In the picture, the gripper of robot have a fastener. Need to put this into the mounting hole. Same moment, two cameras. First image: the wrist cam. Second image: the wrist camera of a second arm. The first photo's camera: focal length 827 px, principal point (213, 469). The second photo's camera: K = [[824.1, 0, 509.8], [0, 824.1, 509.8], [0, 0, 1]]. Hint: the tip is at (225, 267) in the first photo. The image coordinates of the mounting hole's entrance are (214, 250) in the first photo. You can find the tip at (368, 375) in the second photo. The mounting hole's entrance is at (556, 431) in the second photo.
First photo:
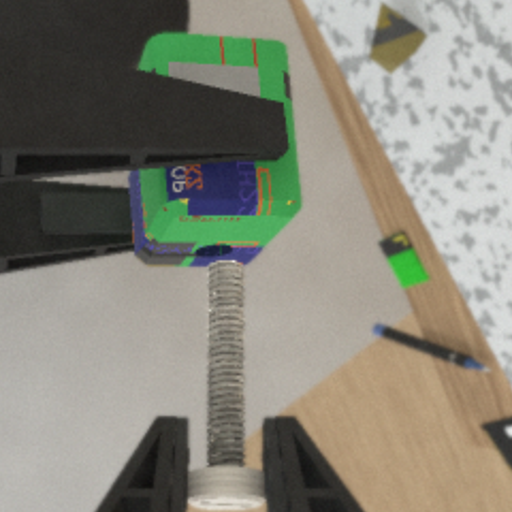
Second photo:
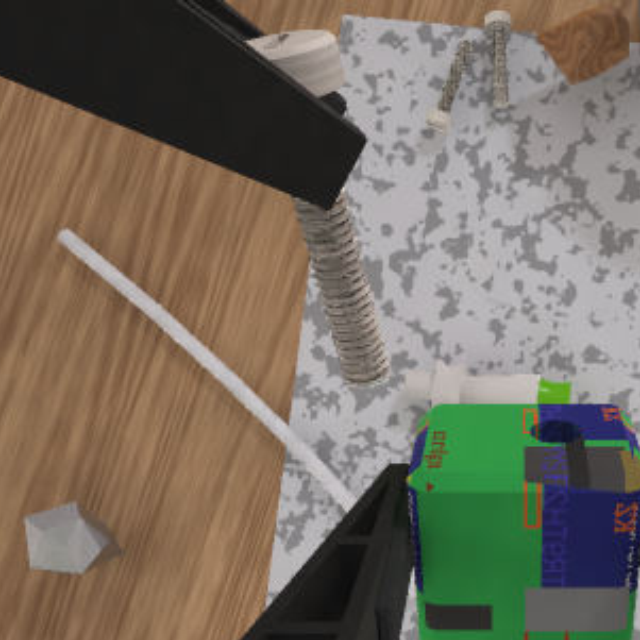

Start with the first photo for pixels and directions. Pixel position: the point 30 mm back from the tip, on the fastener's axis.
(226, 456)
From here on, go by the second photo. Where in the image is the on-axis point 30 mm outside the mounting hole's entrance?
(563, 204)
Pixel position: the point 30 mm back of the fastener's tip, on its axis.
(298, 120)
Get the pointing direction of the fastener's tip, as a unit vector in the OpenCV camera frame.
[0.13, 0.77, 0.63]
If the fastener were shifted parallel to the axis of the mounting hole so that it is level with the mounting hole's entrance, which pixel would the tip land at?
(375, 451)
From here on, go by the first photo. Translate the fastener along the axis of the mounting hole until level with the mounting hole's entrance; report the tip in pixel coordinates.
(219, 200)
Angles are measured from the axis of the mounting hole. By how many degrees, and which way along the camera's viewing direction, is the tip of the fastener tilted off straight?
9° away from the camera
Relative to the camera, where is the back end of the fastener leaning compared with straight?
Toward the camera
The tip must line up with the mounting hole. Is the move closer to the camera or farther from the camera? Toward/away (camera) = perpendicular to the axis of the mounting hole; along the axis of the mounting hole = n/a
Farther
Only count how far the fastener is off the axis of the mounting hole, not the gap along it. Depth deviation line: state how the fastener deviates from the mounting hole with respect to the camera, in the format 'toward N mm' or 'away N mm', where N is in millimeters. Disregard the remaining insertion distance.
toward 25 mm
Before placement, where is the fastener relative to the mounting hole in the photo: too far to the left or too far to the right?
It's too far to the right.
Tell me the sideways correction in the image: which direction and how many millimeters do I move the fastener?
Left, 2 mm
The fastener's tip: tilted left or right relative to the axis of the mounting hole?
Right
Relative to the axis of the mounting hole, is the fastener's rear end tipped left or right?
Left
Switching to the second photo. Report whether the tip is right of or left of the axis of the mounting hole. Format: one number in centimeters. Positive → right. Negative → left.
-2.4
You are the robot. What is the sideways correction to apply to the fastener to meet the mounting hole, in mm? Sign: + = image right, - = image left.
+24 mm
